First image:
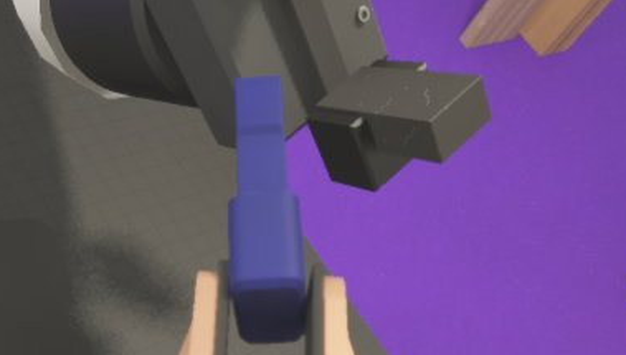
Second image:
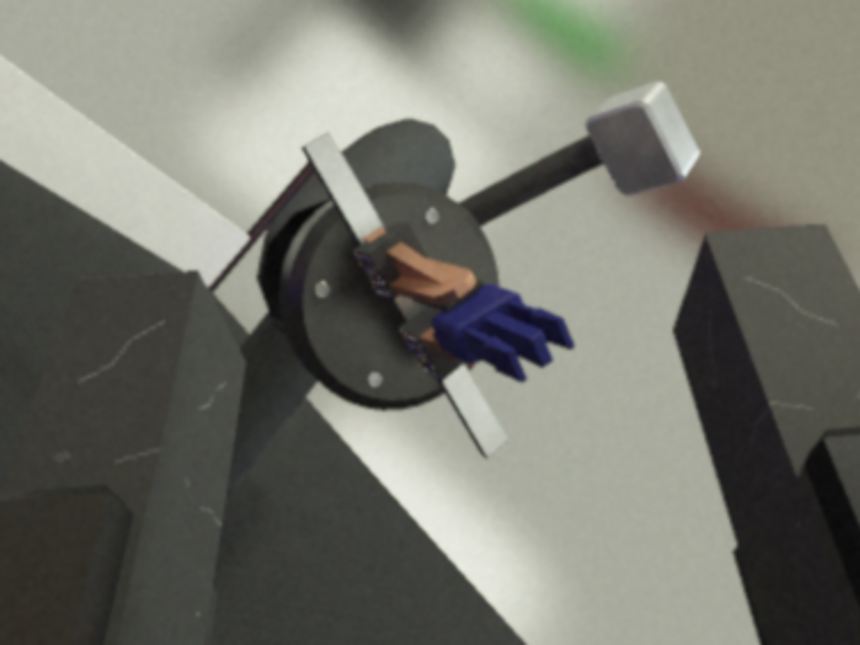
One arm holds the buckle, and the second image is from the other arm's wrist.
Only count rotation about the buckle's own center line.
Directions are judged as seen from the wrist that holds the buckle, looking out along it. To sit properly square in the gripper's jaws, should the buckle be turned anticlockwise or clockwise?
Clockwise
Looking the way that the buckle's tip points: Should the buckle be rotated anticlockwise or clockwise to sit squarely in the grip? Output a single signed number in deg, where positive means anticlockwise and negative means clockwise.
-5
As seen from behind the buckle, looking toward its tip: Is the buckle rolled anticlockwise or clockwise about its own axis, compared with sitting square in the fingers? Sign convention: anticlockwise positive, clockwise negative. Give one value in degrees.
+5
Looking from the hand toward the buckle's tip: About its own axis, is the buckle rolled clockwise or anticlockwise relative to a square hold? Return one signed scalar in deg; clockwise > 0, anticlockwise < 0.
-5
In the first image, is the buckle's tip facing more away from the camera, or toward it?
Away
